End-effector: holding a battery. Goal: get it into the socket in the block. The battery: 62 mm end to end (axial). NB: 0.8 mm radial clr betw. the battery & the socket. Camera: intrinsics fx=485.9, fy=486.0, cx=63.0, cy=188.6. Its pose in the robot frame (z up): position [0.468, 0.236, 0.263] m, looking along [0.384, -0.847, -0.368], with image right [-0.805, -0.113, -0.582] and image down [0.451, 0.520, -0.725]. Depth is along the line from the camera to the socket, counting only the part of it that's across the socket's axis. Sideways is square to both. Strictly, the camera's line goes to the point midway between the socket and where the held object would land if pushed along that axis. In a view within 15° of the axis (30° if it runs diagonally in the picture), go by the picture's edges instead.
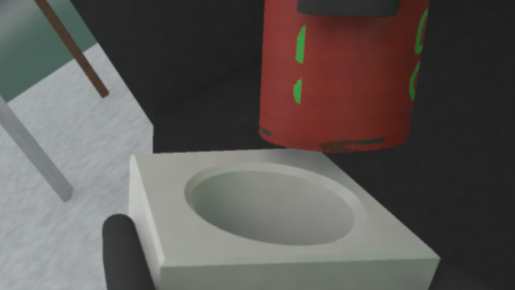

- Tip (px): [329, 134]
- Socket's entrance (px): [269, 197]
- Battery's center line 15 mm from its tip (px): [334, 74]
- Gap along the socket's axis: 0.0070 m
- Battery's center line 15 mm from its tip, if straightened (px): [342, 75]
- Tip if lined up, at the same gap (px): [274, 169]
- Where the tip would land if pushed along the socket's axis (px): [323, 159]

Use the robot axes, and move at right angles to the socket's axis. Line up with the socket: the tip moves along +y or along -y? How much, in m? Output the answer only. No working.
+y, 0.0209 m

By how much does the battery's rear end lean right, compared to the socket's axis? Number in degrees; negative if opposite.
-6.2

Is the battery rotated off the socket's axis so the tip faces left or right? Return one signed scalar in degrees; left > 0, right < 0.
-6.2

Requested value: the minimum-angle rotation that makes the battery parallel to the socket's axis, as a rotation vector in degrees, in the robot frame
[-6, -4, -4]

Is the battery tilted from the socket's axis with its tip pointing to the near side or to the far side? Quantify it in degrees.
Near side, 5.6°

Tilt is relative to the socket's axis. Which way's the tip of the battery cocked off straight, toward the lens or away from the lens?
Toward

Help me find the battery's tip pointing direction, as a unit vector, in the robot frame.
[0.48, 0.18, -0.86]

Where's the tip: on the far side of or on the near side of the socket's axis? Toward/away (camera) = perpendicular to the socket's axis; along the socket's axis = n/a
Far side

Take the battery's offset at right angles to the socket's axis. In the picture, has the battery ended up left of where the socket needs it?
No
